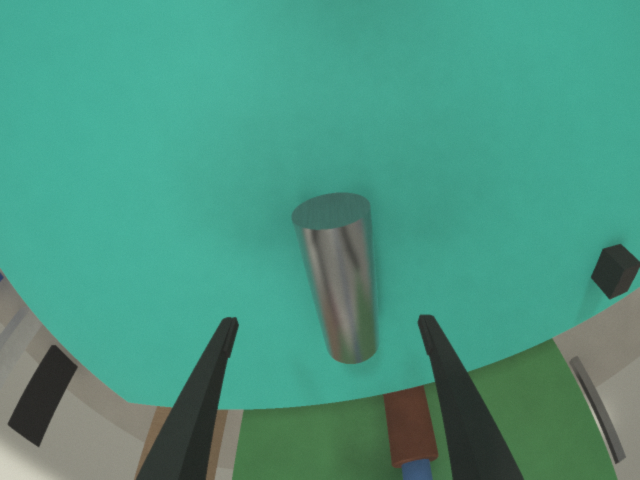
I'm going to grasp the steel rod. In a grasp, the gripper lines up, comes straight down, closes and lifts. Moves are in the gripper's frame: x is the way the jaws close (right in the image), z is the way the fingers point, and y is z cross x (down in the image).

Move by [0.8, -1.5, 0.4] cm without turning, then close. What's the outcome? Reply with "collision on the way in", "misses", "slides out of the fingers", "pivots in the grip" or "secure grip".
misses
